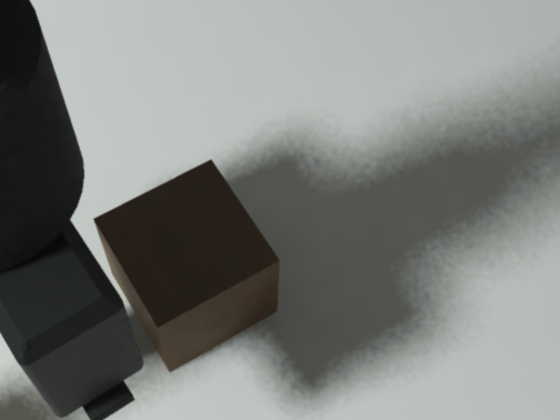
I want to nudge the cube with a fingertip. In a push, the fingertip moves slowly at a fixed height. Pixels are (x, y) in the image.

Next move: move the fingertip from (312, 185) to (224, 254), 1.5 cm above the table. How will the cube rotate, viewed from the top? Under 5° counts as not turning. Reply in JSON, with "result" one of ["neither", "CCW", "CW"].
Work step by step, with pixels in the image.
In the image, it goes mostly left.
The center of mass is at (190, 267). Projected to the push's height, it's at (192, 279).
The push's line passes through the center of mass.
Pushing left, through the center of mass, slides it with almost no turn.
Answer: {"result": "neither"}
